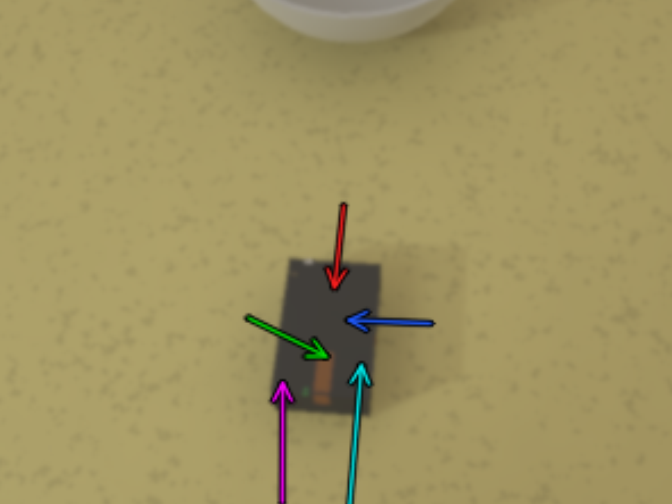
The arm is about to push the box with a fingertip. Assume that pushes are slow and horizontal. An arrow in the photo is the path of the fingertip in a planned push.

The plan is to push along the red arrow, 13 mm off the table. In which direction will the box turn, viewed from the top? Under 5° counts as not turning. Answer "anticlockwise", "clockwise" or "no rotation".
no rotation
